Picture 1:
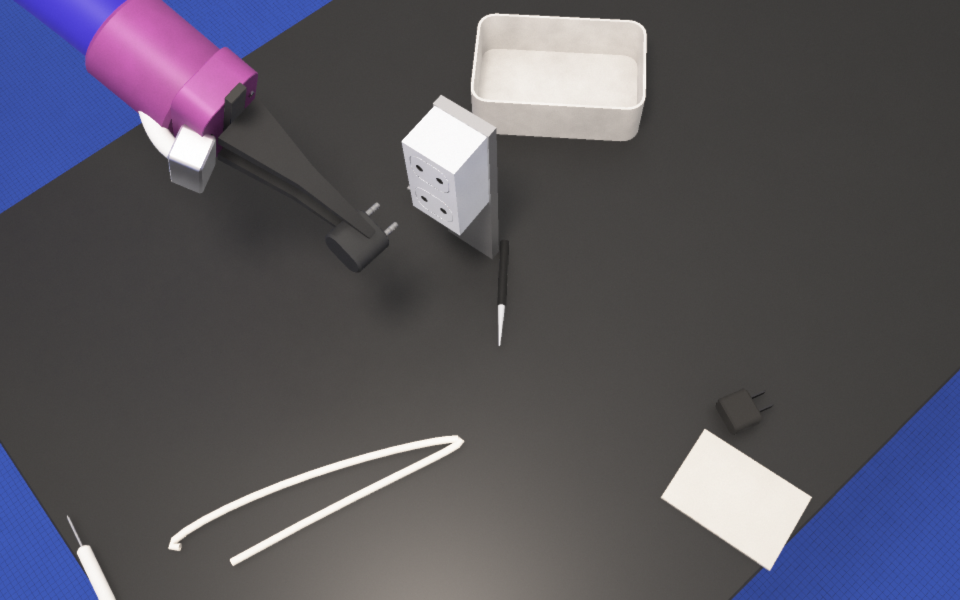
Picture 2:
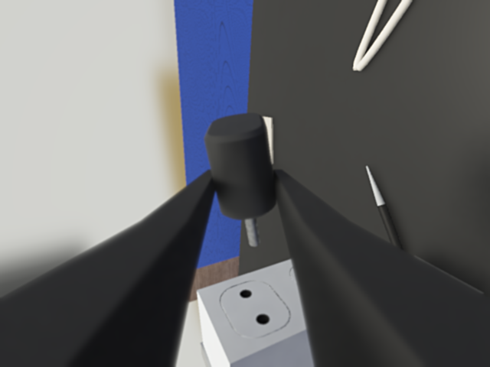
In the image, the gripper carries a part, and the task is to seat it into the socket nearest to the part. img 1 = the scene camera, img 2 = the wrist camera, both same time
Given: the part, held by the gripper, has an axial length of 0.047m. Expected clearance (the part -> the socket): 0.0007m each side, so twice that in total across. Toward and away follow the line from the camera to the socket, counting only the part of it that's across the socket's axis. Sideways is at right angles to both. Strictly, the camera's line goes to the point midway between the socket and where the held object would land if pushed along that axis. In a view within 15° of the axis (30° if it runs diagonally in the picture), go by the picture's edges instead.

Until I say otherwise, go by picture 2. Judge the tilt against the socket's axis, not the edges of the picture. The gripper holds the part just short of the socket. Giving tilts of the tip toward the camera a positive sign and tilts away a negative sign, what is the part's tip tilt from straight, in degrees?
-6°
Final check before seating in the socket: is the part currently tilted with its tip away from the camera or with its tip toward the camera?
It is tilted with its tip 6° away from the camera.
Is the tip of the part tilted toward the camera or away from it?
away
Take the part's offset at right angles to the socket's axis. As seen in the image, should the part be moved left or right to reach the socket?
Left
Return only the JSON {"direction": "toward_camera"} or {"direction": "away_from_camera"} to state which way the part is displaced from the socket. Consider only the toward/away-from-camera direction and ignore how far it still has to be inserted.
{"direction": "toward_camera"}
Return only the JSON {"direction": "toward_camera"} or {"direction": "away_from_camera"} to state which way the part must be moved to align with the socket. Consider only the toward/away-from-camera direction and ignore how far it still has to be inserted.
{"direction": "away_from_camera"}
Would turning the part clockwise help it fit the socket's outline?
No.
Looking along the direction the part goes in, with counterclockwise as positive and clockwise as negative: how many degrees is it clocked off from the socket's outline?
-25°
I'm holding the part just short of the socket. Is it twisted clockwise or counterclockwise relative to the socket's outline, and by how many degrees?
Clockwise, 25 degrees.
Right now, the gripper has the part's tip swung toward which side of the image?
Right
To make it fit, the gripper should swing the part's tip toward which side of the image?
Left
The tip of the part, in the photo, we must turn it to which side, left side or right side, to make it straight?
left
